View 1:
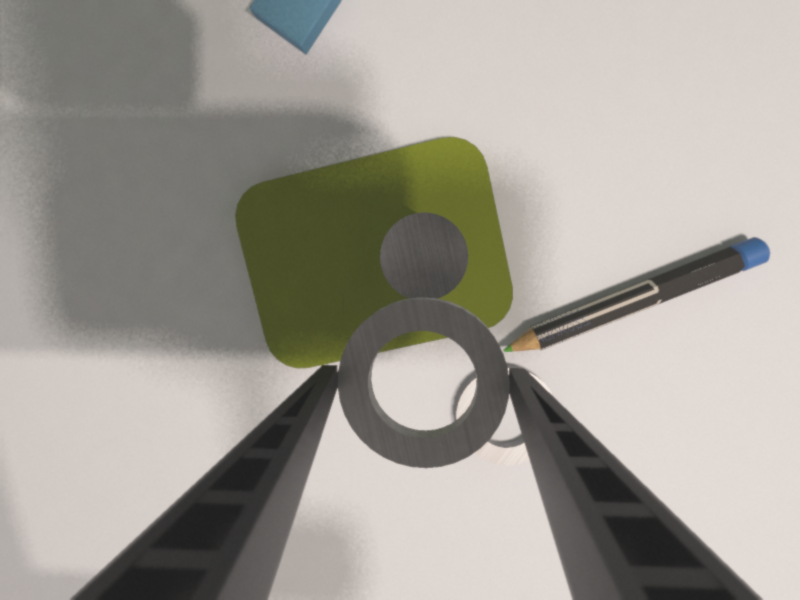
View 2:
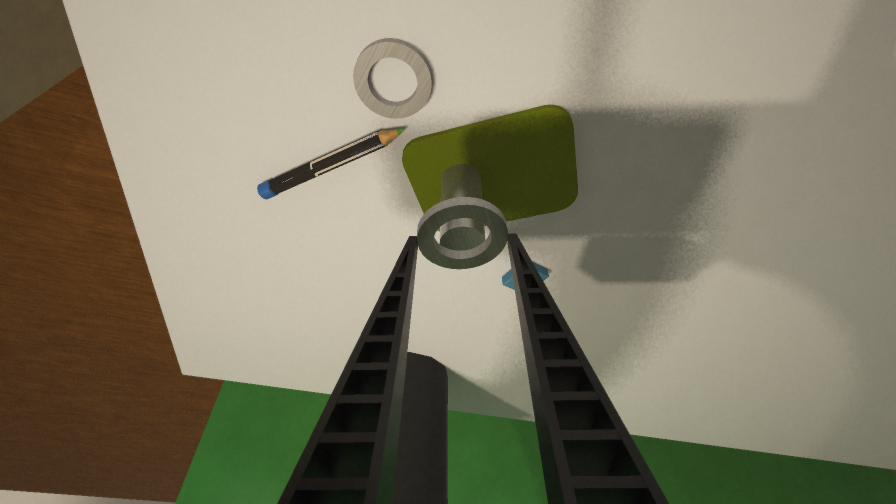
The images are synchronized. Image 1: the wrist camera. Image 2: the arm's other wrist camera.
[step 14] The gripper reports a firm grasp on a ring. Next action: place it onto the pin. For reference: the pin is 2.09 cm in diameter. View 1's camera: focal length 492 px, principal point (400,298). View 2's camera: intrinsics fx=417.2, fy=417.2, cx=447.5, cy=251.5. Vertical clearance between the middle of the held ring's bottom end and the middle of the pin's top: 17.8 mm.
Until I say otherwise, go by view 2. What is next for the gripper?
Tilt the ring's back end 3° to the left, pivoting on its leading end. Move the ring 24.8 mm further from the camera. Then push it straight on.
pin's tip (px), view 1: (424,257)
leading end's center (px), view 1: (423,379)
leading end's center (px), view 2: (461,231)
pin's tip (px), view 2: (462,243)
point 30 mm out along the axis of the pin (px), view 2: (464,296)
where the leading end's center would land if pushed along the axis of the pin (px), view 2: (461,201)
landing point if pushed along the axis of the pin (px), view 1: (423,360)

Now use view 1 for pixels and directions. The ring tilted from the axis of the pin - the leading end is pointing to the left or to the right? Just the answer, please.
right

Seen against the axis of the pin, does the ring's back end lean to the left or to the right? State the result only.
left
